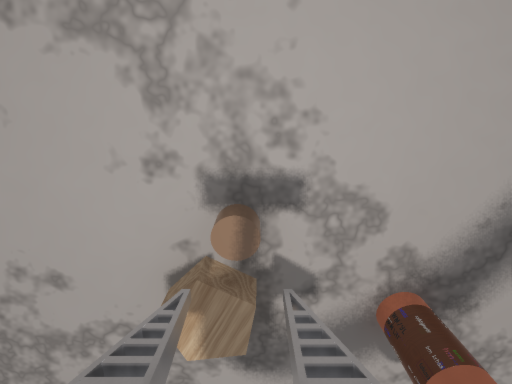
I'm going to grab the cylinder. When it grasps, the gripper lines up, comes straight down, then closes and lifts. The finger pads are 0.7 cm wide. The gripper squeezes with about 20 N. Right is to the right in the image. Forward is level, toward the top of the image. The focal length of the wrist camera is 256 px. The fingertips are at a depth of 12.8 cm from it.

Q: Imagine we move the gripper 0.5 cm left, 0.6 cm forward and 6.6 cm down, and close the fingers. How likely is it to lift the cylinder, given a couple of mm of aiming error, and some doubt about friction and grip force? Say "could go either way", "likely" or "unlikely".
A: likely

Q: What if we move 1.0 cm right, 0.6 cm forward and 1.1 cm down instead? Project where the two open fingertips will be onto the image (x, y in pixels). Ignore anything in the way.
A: [213, 270] and [299, 270]

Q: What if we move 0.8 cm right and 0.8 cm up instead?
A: [204, 305] and [302, 305]

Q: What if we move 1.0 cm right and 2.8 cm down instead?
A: [219, 263] and [295, 263]

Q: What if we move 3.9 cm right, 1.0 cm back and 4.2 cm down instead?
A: [265, 264] and [335, 264]

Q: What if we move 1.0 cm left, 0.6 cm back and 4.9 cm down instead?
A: [194, 254] and [261, 254]

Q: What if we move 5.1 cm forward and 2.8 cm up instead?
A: [159, 224] and [296, 224]

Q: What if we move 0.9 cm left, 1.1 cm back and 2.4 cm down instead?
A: [187, 282] and [264, 282]

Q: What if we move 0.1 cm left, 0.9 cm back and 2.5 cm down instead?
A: [200, 278] and [277, 278]
